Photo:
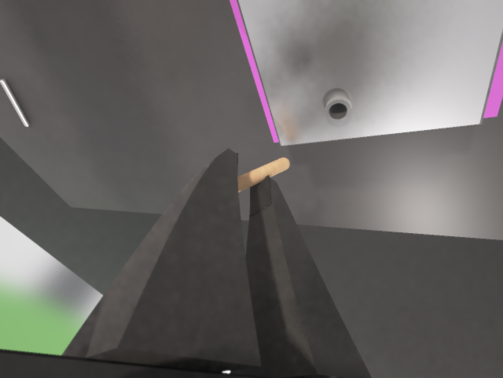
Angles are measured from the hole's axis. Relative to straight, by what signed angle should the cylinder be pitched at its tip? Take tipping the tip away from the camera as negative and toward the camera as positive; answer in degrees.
+7°
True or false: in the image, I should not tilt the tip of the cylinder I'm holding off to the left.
False
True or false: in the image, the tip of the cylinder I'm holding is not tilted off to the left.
True
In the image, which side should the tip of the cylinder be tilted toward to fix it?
Left
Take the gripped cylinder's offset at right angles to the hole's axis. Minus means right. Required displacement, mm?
-15.3 mm
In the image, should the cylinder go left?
No
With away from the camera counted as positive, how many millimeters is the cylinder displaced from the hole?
26.4 mm
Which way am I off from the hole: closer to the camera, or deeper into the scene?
Deeper into the scene.
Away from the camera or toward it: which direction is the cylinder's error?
Away from the camera.
